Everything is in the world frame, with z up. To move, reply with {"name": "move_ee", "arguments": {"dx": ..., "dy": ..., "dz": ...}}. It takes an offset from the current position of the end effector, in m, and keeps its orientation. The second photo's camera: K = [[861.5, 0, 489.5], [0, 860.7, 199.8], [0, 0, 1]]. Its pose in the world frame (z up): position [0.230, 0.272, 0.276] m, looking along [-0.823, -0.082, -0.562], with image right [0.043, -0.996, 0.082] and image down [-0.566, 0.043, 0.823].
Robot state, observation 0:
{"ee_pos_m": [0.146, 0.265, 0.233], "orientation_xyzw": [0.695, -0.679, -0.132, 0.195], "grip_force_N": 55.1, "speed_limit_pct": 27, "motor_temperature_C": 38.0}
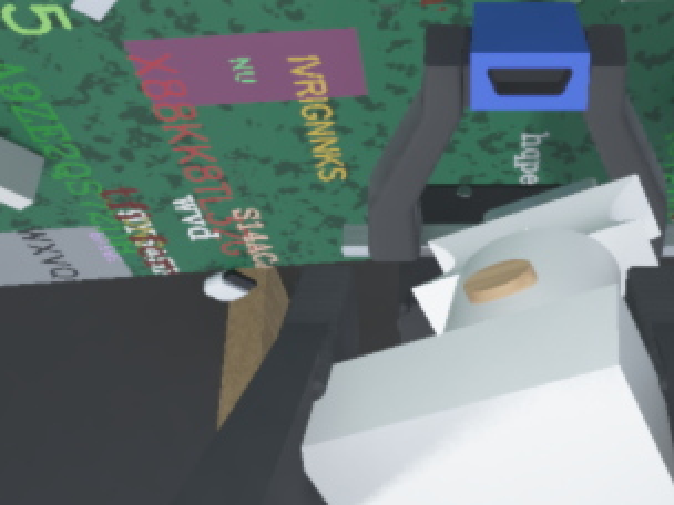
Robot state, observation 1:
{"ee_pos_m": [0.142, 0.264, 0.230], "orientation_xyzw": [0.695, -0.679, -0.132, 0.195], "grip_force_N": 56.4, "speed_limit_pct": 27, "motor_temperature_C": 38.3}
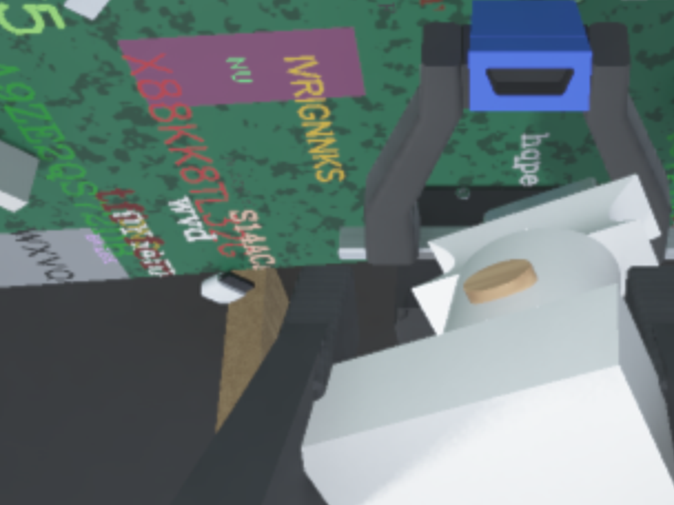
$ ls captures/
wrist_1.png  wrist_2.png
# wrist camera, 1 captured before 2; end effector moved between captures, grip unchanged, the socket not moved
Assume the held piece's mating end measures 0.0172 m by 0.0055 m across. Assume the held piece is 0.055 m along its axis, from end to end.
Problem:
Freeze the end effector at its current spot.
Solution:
{"name": "move_ee", "arguments": {"dx": 0.000, "dy": 0.000, "dz": 0.000}}

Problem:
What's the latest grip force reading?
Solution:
56.4 N

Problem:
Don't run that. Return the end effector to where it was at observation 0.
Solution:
{"name": "move_ee", "arguments": {"dx": 0.004, "dy": 0.001, "dz": 0.003}}
